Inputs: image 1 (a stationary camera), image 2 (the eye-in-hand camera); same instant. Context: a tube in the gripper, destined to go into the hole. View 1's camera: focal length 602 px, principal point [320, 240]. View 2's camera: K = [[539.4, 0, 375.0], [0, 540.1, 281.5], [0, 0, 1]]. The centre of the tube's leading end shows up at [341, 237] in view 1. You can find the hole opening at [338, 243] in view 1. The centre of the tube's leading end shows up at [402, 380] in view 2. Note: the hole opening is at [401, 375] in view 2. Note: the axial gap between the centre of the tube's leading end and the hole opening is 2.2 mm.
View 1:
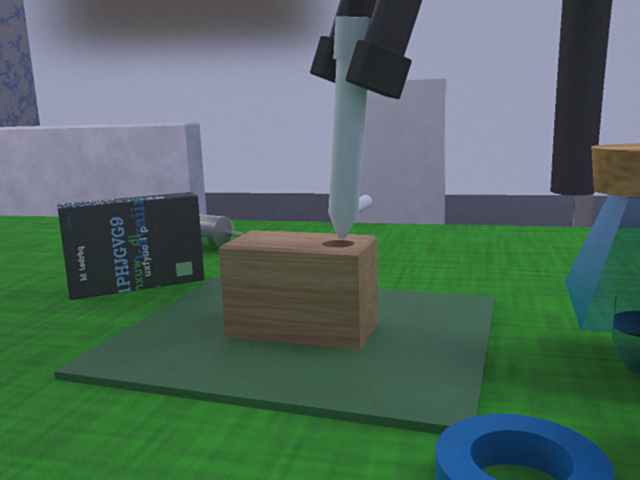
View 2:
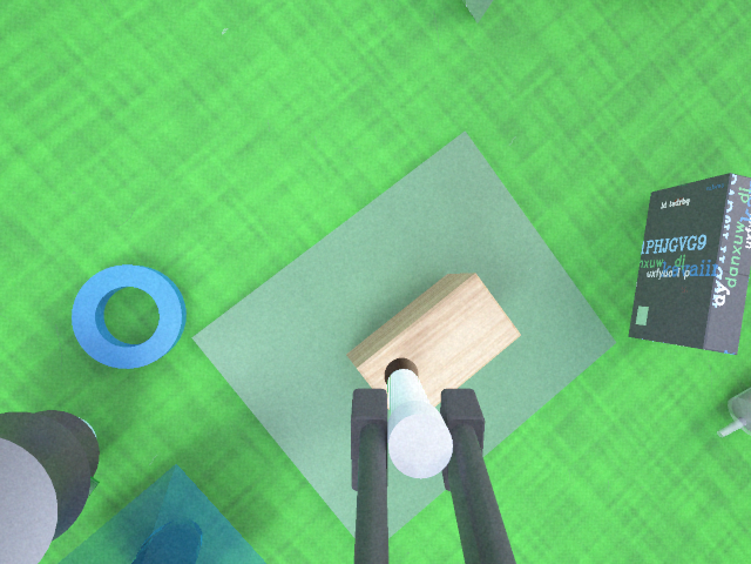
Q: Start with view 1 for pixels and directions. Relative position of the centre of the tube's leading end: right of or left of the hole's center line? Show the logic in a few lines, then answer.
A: Leading end at [341, 237], hole at [338, 243]
Gap along the axis ≈ 2.2 mm
Pushed straight in, it lands at [341, 243]
Its miss has a component of 3.5 px right
Scale that way ≈ 2.5 px/mm
Offset = 3.5 / 2.5 = 1.4 mm
Answer: right

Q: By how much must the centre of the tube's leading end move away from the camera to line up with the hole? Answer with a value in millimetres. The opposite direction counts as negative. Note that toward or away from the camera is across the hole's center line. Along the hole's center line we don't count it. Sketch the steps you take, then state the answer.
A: View 1: leading end at [341, 237], hole at [338, 243]
View 2: leading end at [402, 380], hole at [401, 375]
Let g be the gap along the axis, d the offset away from view 1's camera, and s the offset to the right in view 1
s ≈ 1.4 mm
In view 1 it looks 2.3 mm out along the axis: 0.97 g + 0.23 d = 2.3
In view 2 it looks 1.4 mm out along the axis: 0.27 g + 0.96 d + 0.08 s = 1.4
Solving: g = 2.2 mm, d = 0.7 mm
Answer: -0.7

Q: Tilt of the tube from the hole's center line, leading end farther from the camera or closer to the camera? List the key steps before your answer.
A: If it were straight, the tube would be seen about 77° from end-on
It's seen about 69° from end-on
Its back end leans 77 - 69 = 8° closer to the camera, so its leading end points farther from the camera
Answer: farther

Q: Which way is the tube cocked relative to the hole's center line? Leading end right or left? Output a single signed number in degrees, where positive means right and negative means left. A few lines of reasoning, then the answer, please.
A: Leading end at [341, 237]
50 mm back along its center line: [349, 112]
If it were straight, that would be at [338, 110]
The difference has a component of 10.9 px right
At about 2.66 px/mm, that's 10.9 / 2.66 = 4.1 mm
Its back end leans asin(4.1 / 50) = 5° that way, so its leading end points left
Answer: -5
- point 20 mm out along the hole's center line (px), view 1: [337, 194]
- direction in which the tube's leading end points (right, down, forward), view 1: [-0.05, 0.93, 0.36]
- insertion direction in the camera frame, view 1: [0.03, 0.97, 0.23]
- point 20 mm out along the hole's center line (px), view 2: [413, 385]
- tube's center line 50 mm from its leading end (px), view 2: [410, 411]
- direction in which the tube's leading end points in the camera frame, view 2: [0.00, 0.01, 1.00]
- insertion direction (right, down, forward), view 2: [-0.16, 0.00, 0.99]
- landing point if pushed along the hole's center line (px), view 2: [400, 379]

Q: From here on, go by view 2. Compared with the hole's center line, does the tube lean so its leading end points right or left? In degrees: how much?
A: right, 9°
